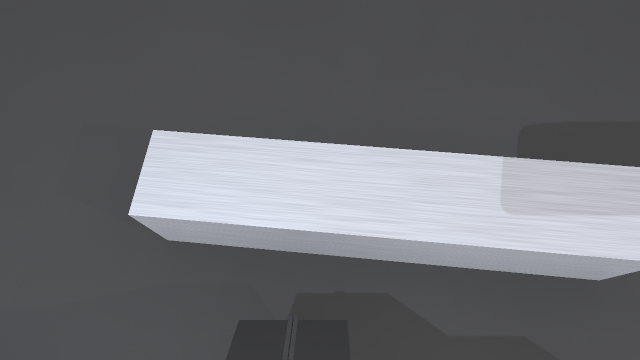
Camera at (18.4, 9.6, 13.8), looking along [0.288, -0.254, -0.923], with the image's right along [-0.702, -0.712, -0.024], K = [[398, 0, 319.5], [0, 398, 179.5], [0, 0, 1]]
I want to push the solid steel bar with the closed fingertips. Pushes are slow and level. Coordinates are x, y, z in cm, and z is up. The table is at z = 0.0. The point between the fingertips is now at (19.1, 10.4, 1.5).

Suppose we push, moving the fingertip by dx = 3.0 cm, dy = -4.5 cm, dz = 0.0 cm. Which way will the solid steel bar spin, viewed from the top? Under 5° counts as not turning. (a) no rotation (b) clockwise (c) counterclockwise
b
